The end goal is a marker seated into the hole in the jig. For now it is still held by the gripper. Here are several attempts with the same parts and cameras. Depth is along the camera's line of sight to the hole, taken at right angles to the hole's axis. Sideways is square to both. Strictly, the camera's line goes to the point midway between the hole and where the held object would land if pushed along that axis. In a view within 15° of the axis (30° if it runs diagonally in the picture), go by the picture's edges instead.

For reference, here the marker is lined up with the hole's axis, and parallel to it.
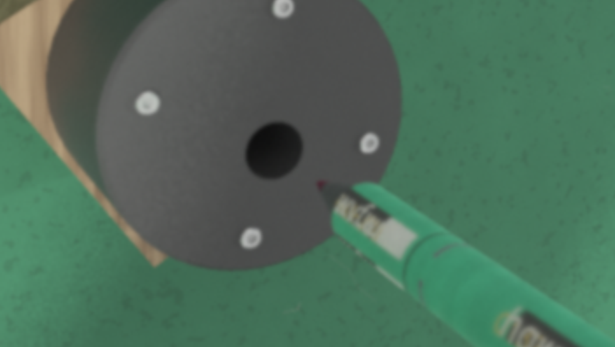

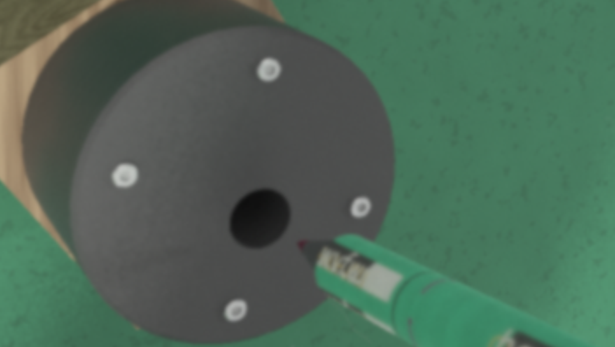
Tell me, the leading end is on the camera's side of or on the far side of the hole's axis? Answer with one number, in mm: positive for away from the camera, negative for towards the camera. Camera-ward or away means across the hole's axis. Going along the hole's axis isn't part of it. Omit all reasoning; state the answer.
3.1
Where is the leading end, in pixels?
(299, 243)
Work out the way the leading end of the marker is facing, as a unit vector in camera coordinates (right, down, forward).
[-0.63, -0.12, 0.77]

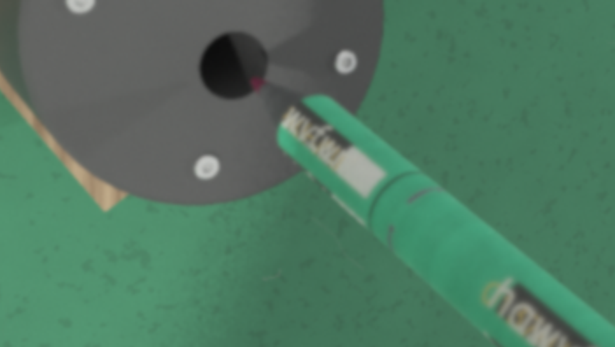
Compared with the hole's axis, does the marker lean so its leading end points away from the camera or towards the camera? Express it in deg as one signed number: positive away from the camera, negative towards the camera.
-15
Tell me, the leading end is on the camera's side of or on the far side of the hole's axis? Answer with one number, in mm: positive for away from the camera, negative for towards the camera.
1.4
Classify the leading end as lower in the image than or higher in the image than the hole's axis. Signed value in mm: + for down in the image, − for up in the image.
0.3
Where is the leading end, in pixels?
(254, 80)
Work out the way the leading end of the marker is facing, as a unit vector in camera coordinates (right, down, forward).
[-0.67, -0.44, 0.60]

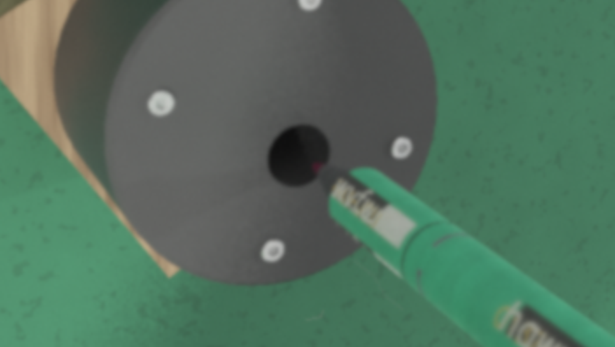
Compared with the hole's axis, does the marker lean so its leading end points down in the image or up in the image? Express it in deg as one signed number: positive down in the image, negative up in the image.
-2
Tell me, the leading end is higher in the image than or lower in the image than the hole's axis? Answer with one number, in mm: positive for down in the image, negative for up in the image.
1.6
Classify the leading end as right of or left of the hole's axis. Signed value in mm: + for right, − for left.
2.1
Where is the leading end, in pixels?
(315, 165)
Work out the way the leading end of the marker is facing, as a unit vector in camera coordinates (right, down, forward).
[-0.60, -0.27, 0.76]
